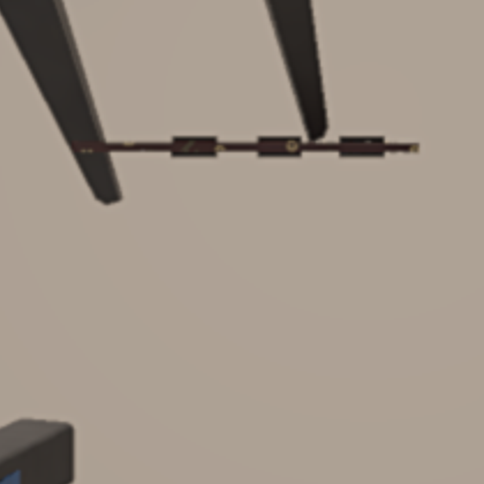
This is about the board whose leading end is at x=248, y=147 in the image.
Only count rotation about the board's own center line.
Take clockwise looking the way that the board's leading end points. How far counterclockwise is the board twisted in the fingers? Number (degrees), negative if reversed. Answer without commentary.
17
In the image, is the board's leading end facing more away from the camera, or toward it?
toward
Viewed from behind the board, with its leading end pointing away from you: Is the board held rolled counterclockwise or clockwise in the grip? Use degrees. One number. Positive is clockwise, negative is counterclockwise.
-17
